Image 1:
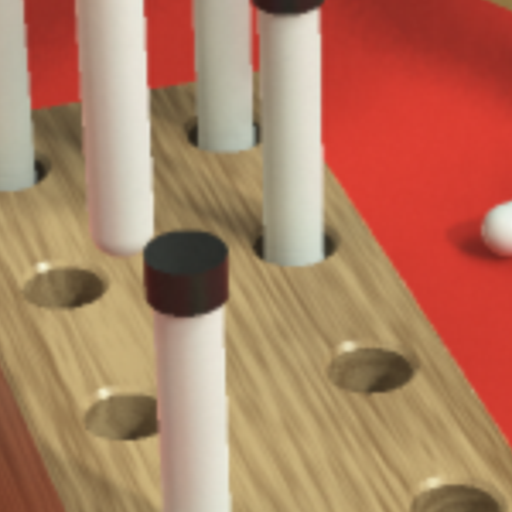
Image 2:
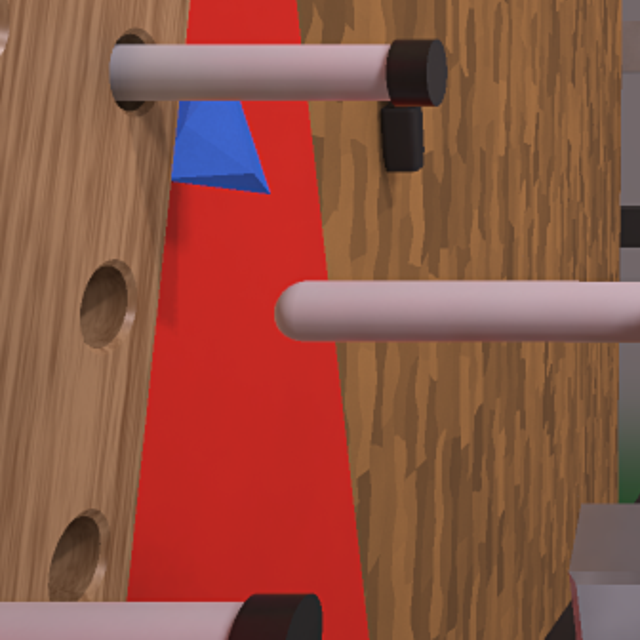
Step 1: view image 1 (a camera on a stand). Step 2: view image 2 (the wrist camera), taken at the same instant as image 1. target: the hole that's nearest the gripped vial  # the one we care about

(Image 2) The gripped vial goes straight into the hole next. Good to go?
Yes. It's lined up and straight, so slide it straight in.
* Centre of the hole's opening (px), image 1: [126, 412]
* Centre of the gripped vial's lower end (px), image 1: [123, 253]
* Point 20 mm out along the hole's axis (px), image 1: [119, 287]
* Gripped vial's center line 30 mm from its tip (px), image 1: [112, 52]
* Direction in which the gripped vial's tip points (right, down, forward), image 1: [0.05, 0.82, 0.57]
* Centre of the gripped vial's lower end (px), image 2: [277, 310]
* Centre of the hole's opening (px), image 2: [109, 306]
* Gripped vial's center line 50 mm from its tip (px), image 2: [622, 311]
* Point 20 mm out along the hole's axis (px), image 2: [246, 306]
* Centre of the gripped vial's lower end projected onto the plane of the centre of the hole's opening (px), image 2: [105, 310]
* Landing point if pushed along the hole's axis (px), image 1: [131, 408]
